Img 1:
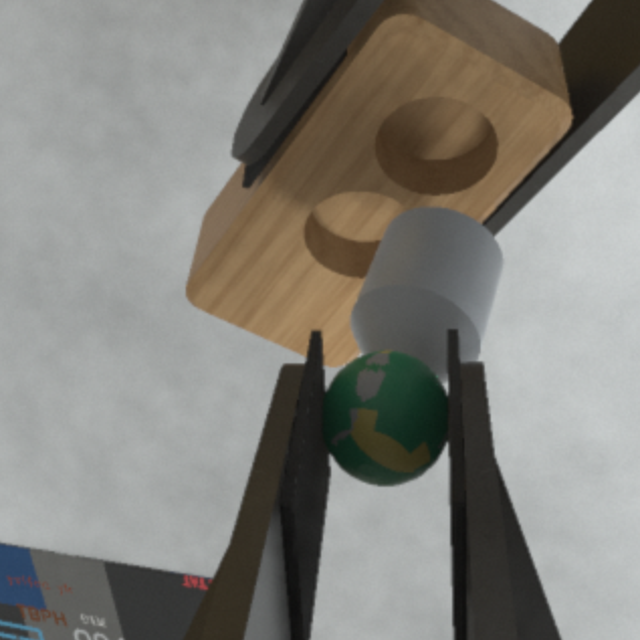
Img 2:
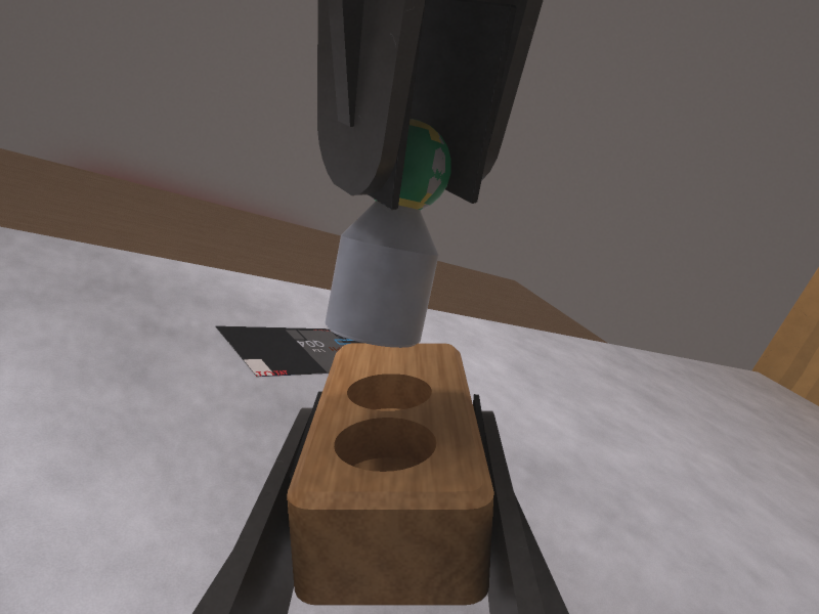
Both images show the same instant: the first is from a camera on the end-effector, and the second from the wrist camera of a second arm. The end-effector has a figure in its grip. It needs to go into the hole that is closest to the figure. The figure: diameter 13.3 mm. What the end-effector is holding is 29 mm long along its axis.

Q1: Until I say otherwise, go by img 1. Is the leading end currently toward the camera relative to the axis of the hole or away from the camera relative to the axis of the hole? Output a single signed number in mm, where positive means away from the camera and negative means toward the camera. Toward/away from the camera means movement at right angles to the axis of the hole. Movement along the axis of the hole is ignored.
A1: 2.0
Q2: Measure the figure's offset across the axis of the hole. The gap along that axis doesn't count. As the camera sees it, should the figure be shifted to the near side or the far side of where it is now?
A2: the near side
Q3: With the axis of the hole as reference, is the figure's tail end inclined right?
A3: No
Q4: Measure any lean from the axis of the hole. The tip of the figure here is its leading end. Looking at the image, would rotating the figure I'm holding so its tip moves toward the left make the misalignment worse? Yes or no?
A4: No
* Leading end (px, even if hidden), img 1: (443, 251)
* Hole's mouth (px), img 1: (436, 147)
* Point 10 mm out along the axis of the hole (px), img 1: (437, 202)
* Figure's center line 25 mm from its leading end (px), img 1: (379, 436)
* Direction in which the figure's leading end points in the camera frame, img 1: [0.27, -0.57, 0.78]
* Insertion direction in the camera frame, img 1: [0.02, -0.59, 0.81]
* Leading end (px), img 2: (372, 334)
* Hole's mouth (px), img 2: (385, 442)
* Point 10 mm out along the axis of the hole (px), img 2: (384, 377)
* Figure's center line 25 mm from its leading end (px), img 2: (408, 149)
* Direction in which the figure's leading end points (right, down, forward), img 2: [-0.20, 0.97, 0.15]
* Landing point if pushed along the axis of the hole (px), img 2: (374, 437)
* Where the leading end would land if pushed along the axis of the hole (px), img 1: (441, 160)
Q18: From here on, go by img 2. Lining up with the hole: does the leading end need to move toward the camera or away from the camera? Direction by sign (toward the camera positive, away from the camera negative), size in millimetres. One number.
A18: 1.4
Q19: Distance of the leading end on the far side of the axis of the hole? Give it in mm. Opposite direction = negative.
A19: 1.4
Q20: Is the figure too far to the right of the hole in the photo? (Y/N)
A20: N
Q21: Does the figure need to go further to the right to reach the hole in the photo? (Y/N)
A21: Y
